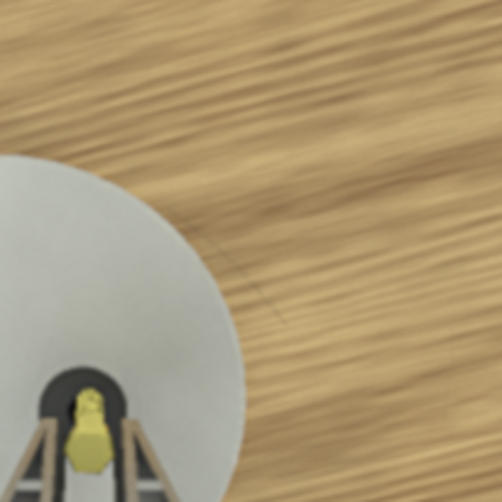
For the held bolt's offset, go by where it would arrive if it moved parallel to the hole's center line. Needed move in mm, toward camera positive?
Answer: -3.3 mm
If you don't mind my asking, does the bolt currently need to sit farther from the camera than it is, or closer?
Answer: farther
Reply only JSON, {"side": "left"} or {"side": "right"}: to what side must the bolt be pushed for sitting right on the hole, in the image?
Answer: {"side": "left"}
